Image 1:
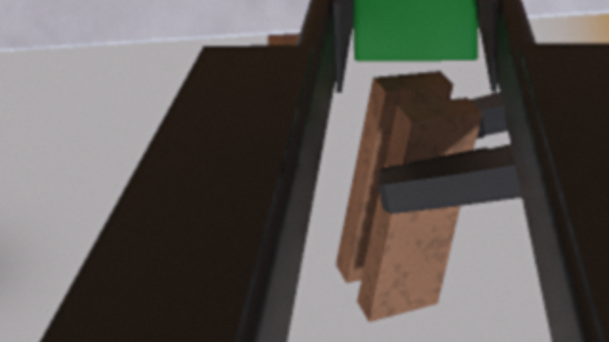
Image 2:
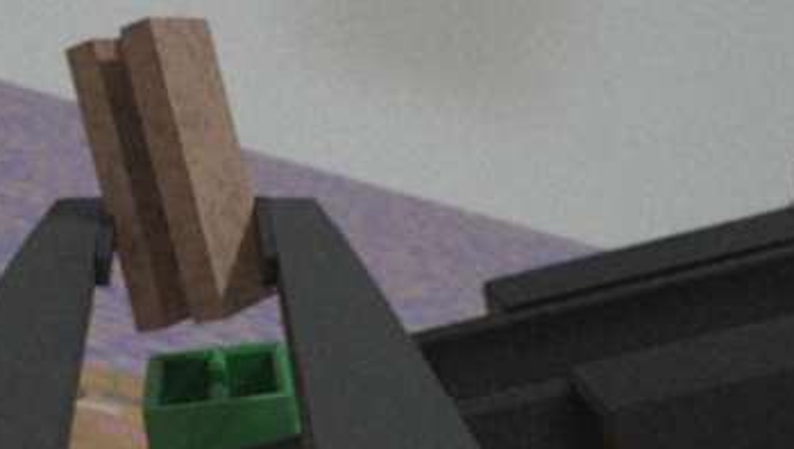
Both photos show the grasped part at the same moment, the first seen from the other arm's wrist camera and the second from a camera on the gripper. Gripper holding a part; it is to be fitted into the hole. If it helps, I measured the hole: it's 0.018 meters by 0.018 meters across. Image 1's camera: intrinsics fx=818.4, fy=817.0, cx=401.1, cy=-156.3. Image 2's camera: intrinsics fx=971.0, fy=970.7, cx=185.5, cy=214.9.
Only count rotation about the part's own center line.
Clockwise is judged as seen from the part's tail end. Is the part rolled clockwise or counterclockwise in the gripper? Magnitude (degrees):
33 degrees clockwise

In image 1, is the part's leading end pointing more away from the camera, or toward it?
Toward
